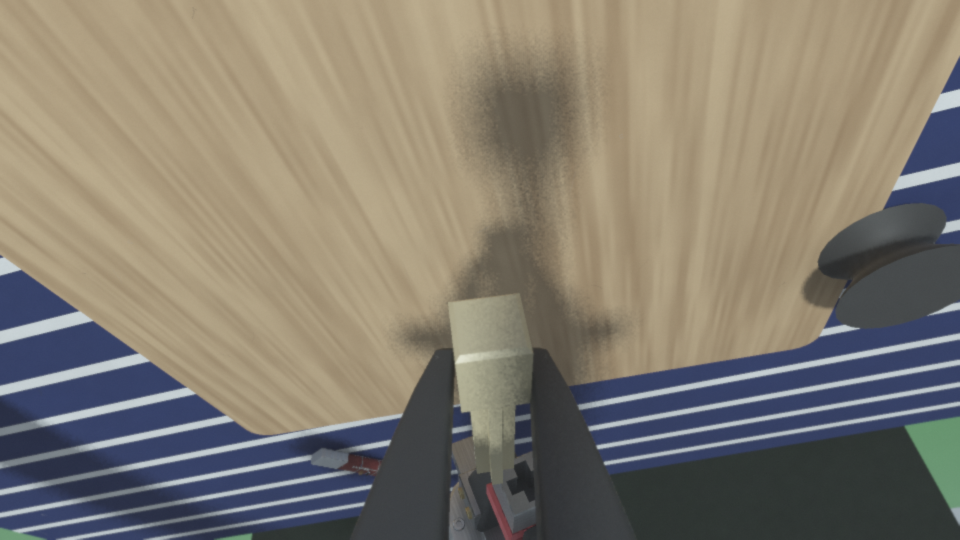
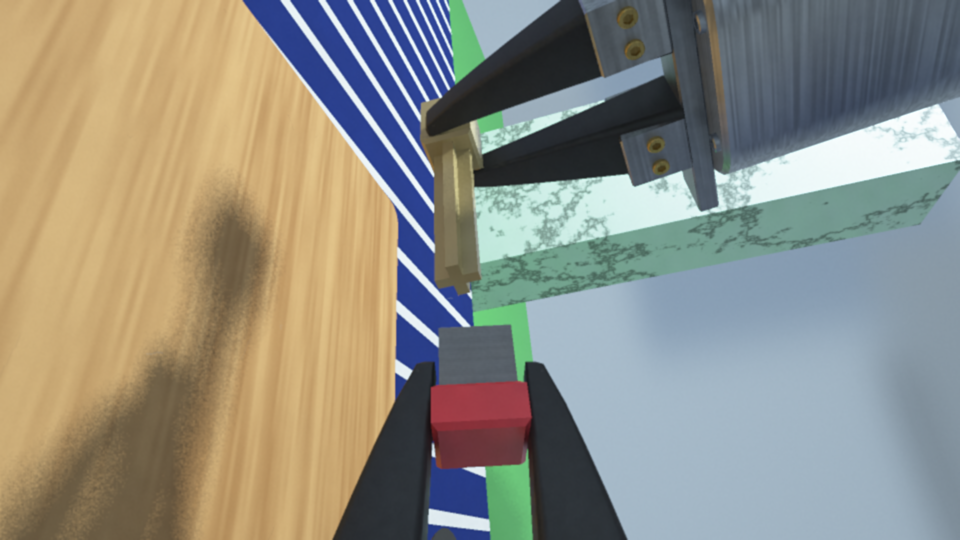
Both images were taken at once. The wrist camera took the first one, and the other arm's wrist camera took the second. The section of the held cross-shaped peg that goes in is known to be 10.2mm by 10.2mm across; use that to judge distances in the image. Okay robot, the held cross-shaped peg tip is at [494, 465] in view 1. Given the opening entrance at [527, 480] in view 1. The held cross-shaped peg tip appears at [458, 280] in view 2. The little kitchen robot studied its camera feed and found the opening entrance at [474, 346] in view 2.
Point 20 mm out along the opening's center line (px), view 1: [530, 451]
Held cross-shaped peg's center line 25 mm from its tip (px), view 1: [493, 423]
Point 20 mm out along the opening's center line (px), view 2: [470, 279]
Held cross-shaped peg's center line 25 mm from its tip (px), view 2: [454, 206]
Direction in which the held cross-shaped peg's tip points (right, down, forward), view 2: [0.06, 0.74, -0.67]
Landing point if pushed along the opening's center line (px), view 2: [459, 322]
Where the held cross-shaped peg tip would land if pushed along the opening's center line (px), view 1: [494, 482]
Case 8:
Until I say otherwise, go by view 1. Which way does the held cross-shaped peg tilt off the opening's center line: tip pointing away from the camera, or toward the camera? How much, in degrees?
1° away
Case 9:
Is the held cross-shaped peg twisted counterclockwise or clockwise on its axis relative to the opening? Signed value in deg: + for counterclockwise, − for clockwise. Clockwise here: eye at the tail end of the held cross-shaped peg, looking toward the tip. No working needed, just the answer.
-15
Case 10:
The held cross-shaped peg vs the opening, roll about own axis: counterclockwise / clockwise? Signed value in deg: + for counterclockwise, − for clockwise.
-15
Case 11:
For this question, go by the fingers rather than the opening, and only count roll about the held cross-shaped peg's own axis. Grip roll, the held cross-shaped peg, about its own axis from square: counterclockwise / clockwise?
Counterclockwise
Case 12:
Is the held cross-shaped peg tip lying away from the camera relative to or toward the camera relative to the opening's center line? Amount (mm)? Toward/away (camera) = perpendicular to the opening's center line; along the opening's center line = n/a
1.3 mm toward
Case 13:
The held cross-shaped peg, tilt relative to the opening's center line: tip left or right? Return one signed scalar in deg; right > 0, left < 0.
1
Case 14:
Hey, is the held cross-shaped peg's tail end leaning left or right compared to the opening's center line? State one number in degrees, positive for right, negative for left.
-1
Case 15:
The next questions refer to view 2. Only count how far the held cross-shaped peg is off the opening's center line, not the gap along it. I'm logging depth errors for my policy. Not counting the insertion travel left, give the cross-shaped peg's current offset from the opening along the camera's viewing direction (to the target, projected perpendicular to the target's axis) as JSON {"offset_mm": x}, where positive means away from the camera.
{"offset_mm": -9.0}
